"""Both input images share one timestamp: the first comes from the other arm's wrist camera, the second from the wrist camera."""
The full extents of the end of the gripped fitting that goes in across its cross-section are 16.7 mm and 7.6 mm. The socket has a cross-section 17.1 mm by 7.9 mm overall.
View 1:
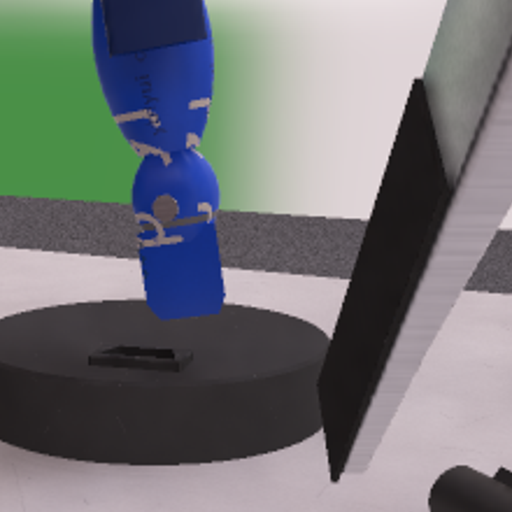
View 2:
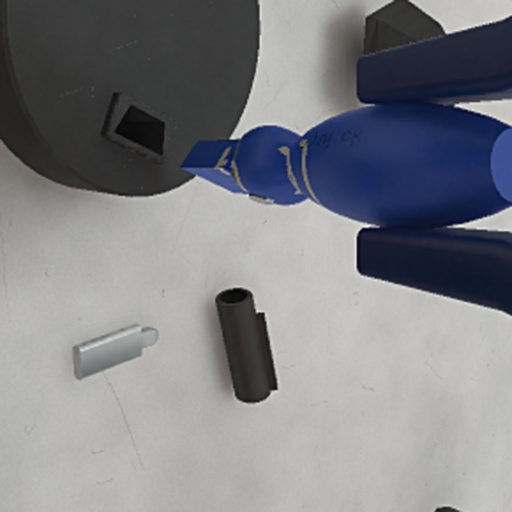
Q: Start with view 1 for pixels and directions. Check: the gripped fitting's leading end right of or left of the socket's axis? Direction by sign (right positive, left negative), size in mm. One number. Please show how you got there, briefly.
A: Tip at (193, 314), socket at (141, 352)
Gap along the axis ≈ 9.9 mm
Pushed straight in, it lands at (192, 360)
Its miss has a component of 51.8 px right
Scale that way ≈ 4.73 px/mm
Offset = 51.8 / 4.73 = 11.0 mm
So: 11.0
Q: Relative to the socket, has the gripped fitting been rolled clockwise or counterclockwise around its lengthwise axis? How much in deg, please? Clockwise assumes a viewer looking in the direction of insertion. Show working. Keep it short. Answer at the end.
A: Across its tip, its midline runs from (166, 317) to (221, 311)
Matched to the socket, that would run from (165, 317) to (222, 310)
So it's rolled about 2° clockwise
So: clockwise, 2 degrees
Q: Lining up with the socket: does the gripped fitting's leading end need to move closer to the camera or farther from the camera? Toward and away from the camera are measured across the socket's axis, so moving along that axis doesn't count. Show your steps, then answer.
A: View 1: tip at (193, 314), socket at (141, 352)
View 2: tip at (202, 165), socket at (143, 129)
Let g be the gap along the axis, d the offset away from view 1's camera, and s the offset to the right in view 1
s ≈ 10.9 mm
In view 1 it looks 7.7 mm out along the axis: 0.97 g + 0.24 d - 0.01 s = 7.7
In view 2 it looks 7.8 mm across the axis (down is positive): -1.0 d + 0.05 s = 7.8
Solving: g = 9.8 mm, d = -7.3 mm
So: farther
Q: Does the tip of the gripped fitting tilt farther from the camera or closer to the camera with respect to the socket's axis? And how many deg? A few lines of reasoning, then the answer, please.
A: If it were straight, the gripped fitting would be seen about 78° from end-on
It's seen about 82° from end-on
Its back end leans 82 - 78 = 4° farther from the camera, so its tip points closer to the camera
So: closer, 4 degrees
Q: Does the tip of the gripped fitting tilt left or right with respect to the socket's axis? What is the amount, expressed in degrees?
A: right, 10 degrees
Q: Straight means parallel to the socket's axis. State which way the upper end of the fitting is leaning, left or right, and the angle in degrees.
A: Left, 10 degrees
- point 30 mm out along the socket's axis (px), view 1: (142, 211)
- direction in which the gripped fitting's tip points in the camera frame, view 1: [0.18, 0.95, 0.25]
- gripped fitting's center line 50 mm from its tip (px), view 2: (381, 165)
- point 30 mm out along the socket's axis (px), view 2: (244, 134)
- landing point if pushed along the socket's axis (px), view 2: (172, 162)
